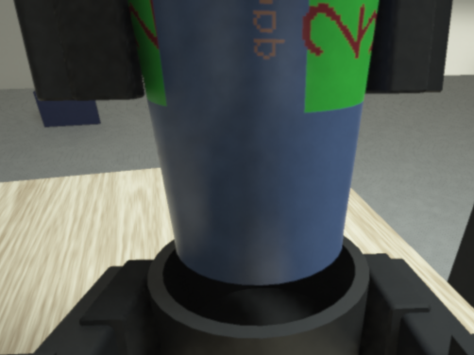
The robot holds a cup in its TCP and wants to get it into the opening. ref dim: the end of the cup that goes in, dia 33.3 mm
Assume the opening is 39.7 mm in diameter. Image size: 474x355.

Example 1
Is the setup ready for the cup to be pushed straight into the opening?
Yes. It's lined up and straight, so push it straight in.
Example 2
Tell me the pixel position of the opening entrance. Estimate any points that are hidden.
[260, 260]
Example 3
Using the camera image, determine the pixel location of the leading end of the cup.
[260, 236]
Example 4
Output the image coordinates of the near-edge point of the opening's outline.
[262, 325]
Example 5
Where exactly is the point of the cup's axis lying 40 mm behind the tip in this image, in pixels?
[256, 9]
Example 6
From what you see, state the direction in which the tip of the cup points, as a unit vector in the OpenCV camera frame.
[-0.02, 0.89, 0.46]
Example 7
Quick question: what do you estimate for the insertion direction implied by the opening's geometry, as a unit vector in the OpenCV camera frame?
[-0.02, 0.89, 0.46]
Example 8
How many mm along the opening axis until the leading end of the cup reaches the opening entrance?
5.9 mm
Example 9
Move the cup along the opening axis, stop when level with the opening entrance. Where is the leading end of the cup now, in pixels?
[260, 260]
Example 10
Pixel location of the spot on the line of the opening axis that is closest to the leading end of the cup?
[260, 236]
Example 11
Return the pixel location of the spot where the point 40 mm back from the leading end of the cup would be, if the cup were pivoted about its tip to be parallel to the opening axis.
[256, 9]
